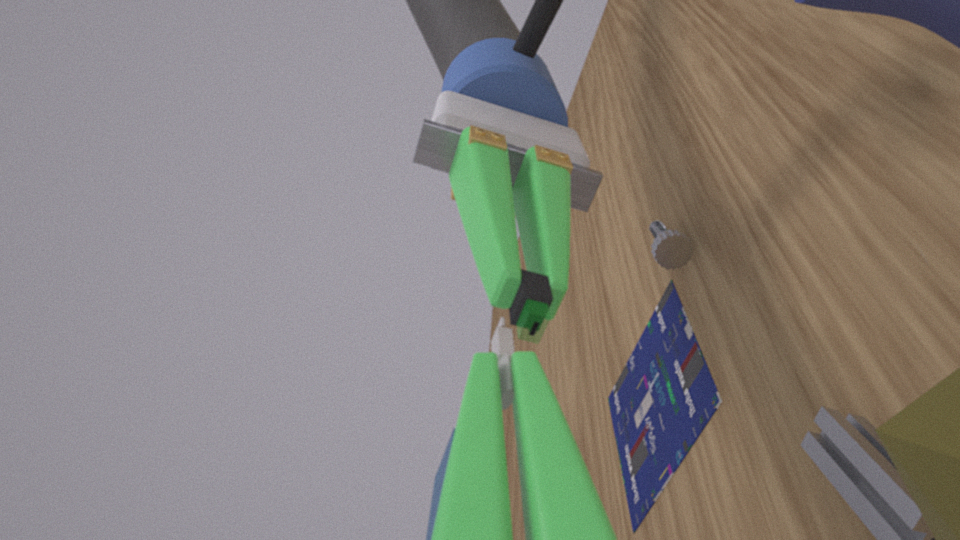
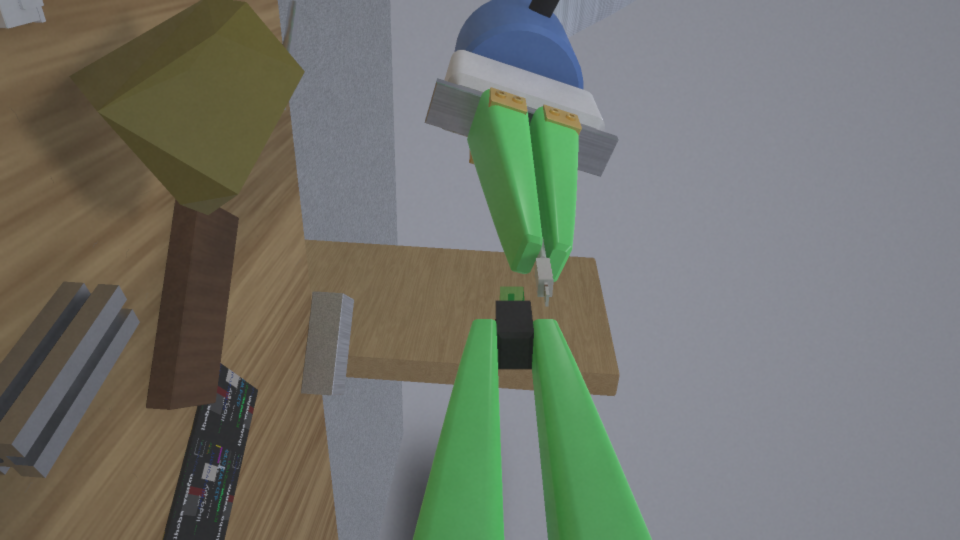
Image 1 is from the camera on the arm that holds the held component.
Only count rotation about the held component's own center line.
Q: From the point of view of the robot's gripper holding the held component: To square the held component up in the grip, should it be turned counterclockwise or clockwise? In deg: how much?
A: counterclockwise, 17°

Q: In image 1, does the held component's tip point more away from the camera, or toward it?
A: away
